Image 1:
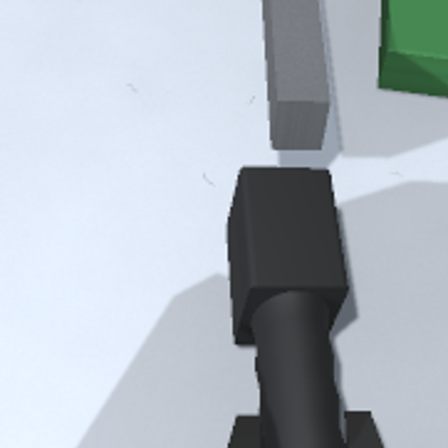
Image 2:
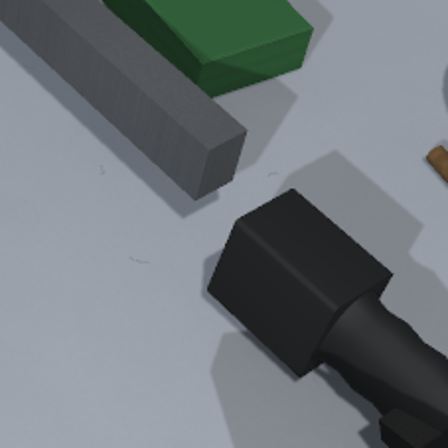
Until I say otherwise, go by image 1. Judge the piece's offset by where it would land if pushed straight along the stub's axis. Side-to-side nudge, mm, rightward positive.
5.5 mm
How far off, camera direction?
3.8 mm too far from the camera.
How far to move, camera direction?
3.8 mm toward the camera.
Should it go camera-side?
Yes.
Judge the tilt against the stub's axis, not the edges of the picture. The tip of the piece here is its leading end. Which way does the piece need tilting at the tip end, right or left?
Right
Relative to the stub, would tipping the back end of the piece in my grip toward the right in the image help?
No
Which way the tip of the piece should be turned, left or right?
It should be turned to the right.
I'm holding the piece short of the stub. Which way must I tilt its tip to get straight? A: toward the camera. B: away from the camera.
B
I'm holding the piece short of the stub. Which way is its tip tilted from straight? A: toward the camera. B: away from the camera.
A
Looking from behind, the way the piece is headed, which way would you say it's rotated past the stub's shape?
Clockwise.
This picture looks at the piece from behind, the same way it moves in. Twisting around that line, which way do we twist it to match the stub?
Counterclockwise.
